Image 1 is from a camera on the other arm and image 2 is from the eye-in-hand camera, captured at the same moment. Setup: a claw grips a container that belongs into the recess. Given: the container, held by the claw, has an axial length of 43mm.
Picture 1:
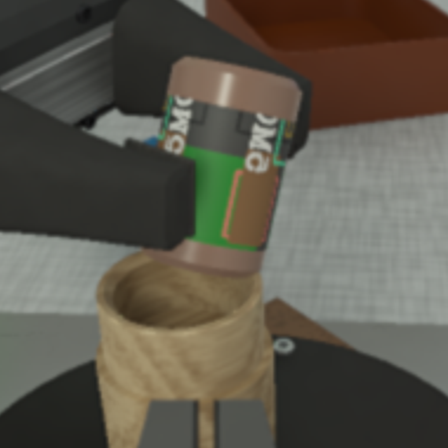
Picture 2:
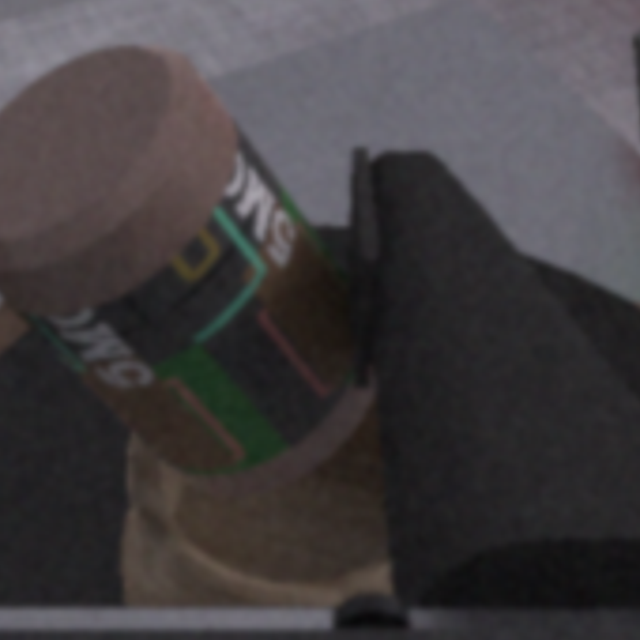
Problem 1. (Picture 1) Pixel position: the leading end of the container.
x=197, y=263
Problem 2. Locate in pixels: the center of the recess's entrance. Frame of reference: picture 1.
x=178, y=284
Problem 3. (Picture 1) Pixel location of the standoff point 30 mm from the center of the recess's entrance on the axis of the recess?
x=168, y=162
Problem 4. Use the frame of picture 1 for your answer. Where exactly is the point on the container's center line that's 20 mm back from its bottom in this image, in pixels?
x=216, y=173
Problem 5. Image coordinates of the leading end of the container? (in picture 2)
x=276, y=392
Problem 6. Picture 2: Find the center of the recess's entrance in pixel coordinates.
x=293, y=454
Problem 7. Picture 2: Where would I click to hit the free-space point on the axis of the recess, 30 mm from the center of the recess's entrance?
x=295, y=270
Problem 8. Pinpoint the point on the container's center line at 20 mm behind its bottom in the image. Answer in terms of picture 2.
x=185, y=285
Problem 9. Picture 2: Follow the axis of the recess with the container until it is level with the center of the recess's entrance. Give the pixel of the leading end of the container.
x=276, y=424
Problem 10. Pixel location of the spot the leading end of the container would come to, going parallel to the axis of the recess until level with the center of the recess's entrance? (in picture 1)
x=198, y=285
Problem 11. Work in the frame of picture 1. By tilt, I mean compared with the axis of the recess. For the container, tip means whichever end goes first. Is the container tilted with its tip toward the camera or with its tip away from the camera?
It's tilted 23° with its tip toward the camera.
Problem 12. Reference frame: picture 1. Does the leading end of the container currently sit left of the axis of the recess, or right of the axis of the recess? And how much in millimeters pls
4.4 mm right
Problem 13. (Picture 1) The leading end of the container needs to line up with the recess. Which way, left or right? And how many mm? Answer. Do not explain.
4.4 mm left
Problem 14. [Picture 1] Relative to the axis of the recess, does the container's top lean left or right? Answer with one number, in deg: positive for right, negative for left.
+16
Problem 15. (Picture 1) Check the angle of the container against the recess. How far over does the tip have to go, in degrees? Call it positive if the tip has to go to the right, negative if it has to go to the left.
+16°
